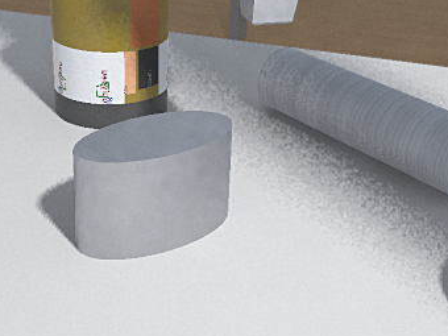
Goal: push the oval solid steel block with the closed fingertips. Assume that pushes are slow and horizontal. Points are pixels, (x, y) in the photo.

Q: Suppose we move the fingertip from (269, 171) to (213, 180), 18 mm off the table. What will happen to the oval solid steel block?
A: It slides along with almost no turn.
